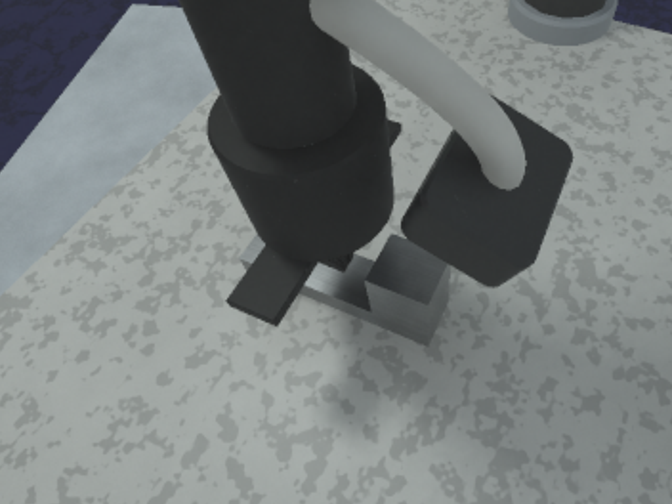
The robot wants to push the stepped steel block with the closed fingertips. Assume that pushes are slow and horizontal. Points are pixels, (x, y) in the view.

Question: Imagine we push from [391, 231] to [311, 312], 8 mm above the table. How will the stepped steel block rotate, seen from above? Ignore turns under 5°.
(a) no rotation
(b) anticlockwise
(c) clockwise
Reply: b
